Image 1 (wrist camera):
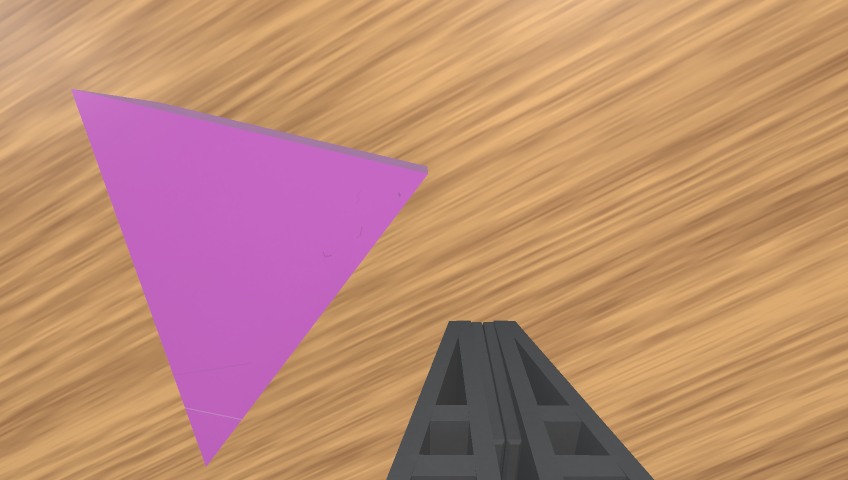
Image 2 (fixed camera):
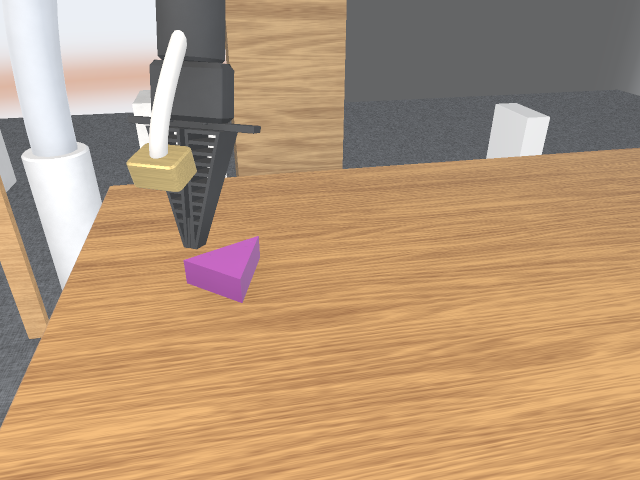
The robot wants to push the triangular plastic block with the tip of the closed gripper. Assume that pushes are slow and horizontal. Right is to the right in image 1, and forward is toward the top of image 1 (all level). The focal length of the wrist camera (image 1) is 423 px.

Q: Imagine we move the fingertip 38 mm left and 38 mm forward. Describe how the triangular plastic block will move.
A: It slides, and turns counterclockwise by about 40° (seen from above).
